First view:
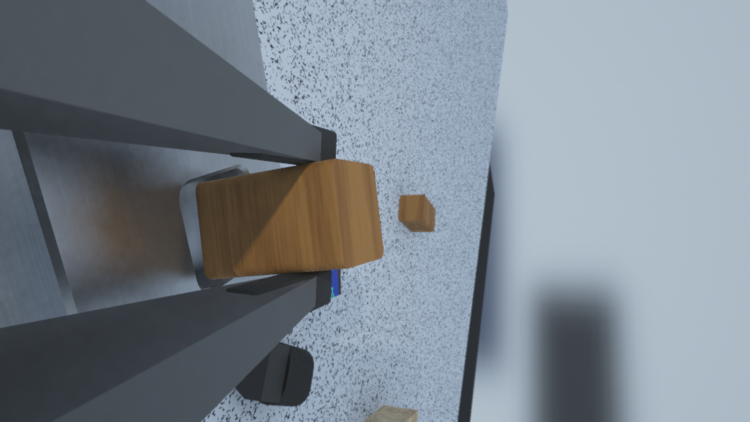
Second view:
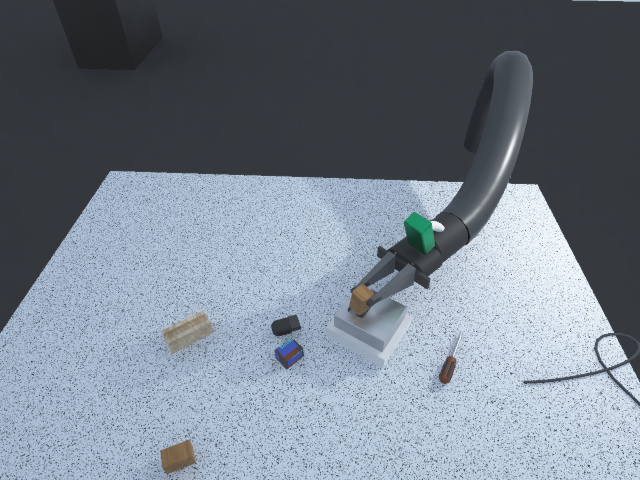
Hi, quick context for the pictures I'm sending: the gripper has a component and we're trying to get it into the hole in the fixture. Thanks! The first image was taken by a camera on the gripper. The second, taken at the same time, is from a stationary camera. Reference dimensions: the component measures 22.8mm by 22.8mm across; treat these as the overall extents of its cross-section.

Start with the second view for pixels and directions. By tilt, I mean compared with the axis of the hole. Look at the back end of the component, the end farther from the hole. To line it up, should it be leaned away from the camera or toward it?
Away
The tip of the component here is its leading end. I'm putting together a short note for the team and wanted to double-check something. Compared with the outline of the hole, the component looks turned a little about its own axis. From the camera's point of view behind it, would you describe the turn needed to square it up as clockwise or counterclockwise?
Counterclockwise
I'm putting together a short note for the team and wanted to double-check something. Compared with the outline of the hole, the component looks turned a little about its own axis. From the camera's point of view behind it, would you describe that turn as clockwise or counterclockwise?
Clockwise
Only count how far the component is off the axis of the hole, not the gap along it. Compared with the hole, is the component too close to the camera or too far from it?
Too far
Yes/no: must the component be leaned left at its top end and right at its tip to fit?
yes
